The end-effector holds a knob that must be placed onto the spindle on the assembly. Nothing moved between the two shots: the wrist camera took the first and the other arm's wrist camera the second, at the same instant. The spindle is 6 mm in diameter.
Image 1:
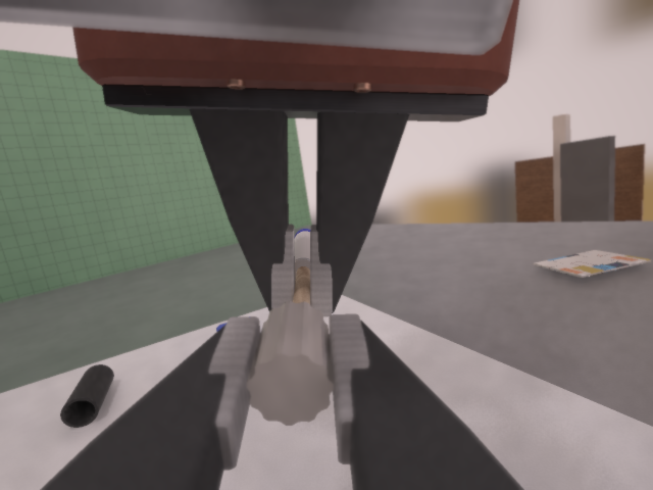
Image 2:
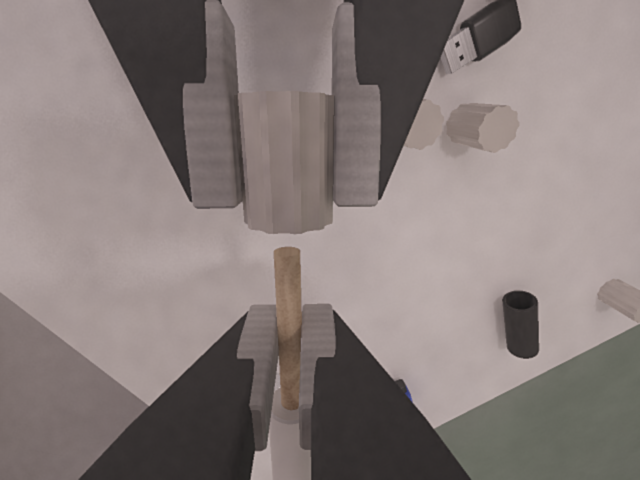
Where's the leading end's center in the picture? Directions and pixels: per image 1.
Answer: (295,330)
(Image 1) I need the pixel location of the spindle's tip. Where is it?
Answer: (300,324)
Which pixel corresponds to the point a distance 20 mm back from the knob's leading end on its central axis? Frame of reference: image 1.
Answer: (291,379)
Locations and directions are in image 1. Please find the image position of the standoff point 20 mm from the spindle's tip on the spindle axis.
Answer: (297,367)
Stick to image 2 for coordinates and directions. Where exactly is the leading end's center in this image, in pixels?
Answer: (289,220)
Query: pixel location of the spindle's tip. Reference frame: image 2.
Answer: (286,251)
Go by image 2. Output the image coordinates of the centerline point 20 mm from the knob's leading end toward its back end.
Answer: (285,116)
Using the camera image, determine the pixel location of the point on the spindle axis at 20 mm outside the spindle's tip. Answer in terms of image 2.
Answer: (283,159)
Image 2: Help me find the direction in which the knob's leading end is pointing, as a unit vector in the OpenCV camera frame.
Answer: [0.00, 0.94, 0.33]
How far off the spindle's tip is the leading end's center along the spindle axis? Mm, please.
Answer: 7.9 mm
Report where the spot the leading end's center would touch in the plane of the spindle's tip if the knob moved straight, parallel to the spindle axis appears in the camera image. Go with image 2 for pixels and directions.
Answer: (290,256)
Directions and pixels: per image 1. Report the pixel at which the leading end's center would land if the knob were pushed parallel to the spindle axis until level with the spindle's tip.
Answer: (296,316)
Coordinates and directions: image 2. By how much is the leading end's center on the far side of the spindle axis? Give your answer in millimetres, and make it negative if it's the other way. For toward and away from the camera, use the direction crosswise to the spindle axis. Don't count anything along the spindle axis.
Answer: -3.0
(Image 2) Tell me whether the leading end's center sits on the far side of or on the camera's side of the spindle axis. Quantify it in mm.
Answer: camera's side, 3.0 mm
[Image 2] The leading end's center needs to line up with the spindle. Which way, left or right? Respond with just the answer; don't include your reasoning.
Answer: left
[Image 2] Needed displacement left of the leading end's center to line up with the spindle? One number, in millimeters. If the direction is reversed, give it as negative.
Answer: 0.7
